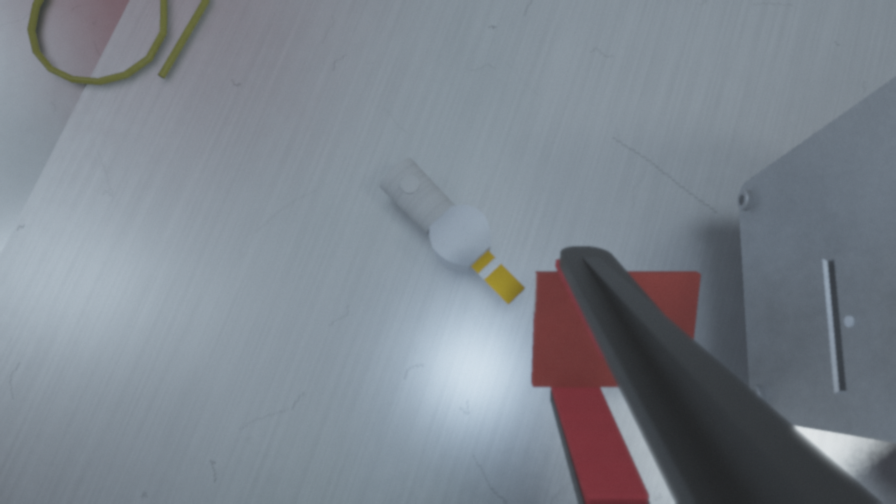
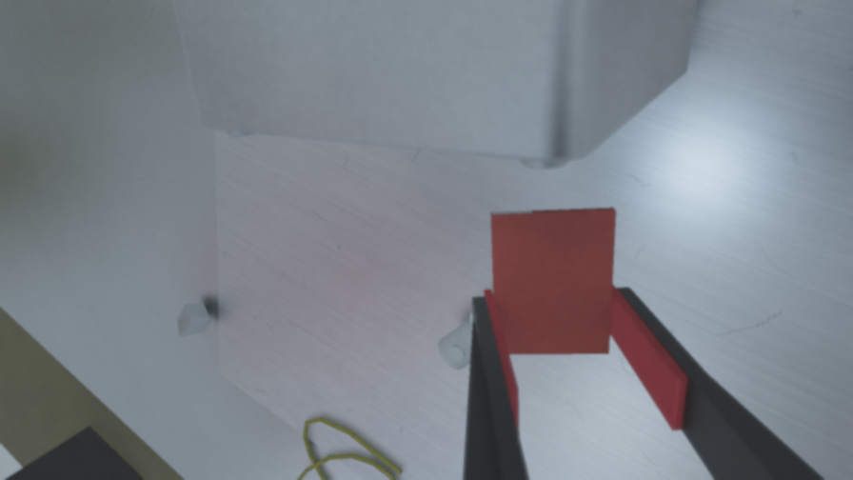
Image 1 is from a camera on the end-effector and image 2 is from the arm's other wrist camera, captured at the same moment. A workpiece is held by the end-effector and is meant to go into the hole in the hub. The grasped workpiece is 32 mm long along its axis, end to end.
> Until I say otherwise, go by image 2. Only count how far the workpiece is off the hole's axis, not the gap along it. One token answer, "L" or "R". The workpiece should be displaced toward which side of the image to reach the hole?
L

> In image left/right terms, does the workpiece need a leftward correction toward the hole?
Yes

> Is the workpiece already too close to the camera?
No

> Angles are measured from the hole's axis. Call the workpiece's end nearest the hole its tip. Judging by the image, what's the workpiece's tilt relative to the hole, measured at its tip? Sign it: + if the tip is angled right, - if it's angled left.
-2°

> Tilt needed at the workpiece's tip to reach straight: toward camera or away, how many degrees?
Toward, 4°

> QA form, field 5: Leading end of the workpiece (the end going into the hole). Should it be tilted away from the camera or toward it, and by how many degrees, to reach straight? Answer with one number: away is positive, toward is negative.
-4°
